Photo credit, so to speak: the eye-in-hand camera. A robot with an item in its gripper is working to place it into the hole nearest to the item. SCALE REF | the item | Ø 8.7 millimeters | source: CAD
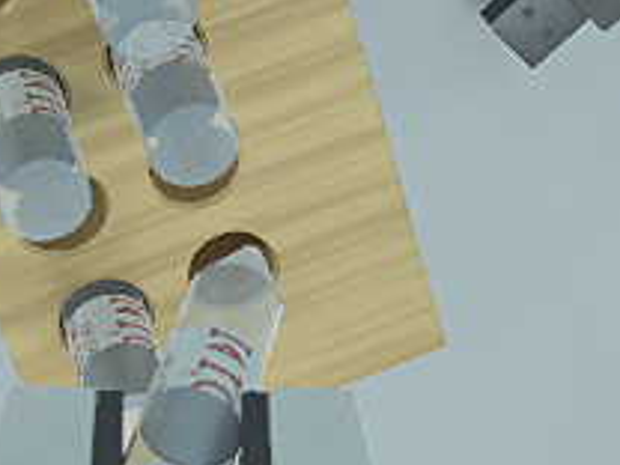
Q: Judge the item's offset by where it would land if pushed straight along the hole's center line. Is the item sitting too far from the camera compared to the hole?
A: No

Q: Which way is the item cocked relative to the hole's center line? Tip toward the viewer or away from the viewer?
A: away

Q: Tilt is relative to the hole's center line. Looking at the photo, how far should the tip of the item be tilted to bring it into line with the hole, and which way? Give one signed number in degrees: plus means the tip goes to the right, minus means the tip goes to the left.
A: -23°

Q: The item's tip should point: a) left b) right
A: a

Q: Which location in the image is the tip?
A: (251, 255)

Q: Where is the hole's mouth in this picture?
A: (195, 165)

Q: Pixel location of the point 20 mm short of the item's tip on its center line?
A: (205, 385)

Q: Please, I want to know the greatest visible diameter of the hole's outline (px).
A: 93

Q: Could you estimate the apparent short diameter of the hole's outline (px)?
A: 77

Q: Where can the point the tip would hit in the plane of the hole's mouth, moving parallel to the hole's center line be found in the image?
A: (204, 144)

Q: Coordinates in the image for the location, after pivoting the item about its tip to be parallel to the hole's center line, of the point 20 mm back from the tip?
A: (303, 381)
